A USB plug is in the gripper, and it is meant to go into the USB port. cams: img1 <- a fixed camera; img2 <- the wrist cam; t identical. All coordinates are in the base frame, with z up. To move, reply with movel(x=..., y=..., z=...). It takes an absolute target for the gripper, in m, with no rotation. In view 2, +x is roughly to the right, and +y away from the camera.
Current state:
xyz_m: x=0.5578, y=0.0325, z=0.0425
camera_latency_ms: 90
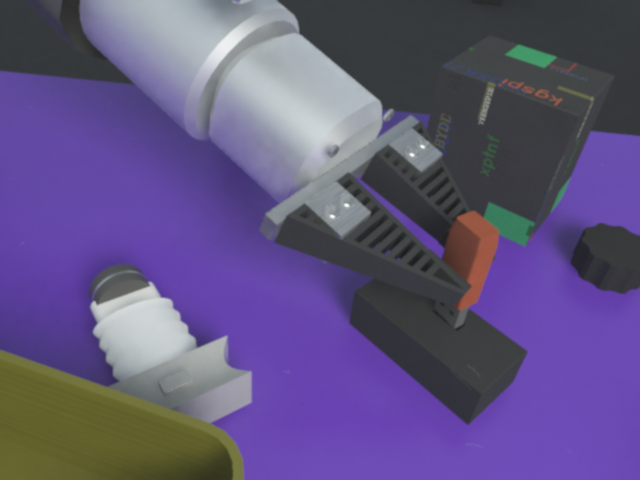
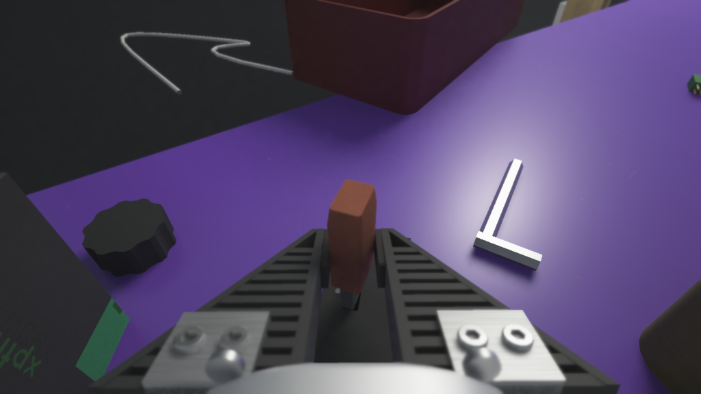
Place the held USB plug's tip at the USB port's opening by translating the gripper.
movel(x=0.5580, y=0.0327, z=0.0421)
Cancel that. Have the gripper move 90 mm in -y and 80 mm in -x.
movel(x=0.4778, y=-0.0575, z=0.0425)
